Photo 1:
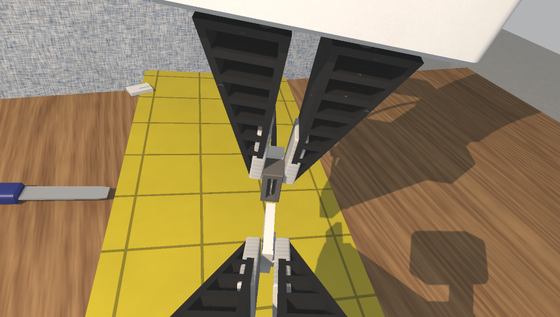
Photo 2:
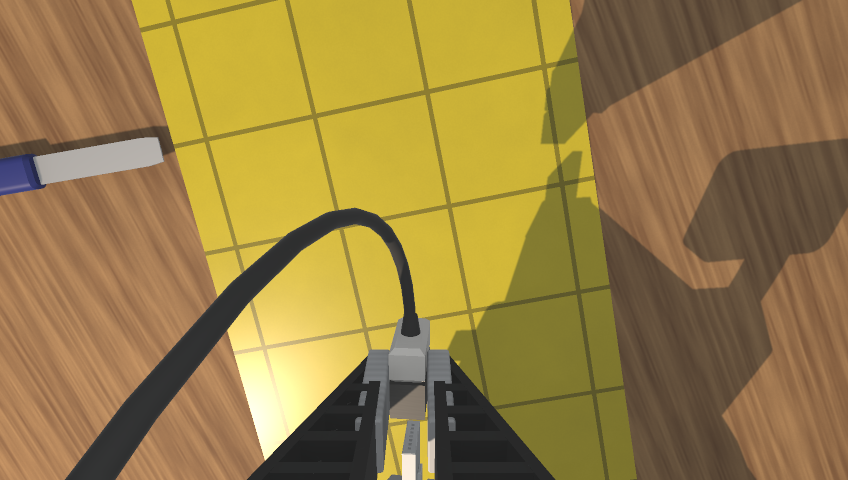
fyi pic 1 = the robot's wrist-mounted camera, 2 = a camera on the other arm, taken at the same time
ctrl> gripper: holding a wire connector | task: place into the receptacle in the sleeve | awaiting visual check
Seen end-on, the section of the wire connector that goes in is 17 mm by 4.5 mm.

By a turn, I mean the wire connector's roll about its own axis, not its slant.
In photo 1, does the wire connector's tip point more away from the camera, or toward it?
Away
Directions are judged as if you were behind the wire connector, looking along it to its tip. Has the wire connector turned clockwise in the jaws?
Yes
